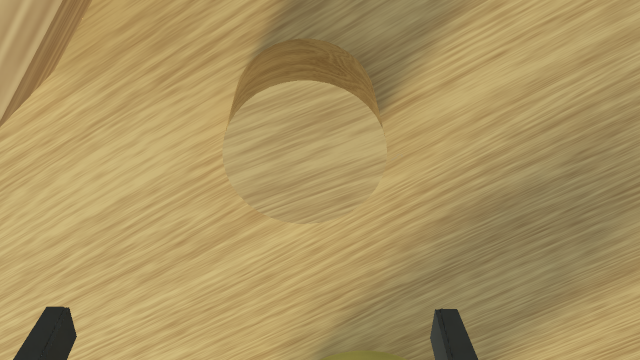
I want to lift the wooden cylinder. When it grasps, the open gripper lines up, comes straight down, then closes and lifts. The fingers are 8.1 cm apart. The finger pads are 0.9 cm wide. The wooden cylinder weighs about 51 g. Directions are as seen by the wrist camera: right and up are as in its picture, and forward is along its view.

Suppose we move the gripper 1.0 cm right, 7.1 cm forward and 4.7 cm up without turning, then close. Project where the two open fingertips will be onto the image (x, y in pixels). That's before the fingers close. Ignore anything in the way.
(189, 135) and (424, 139)

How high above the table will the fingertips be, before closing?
2.4 cm

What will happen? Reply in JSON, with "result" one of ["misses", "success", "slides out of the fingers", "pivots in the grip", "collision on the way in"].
{"result": "success"}

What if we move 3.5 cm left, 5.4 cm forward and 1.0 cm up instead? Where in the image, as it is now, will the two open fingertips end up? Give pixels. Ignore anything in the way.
(32, 250) and (290, 252)
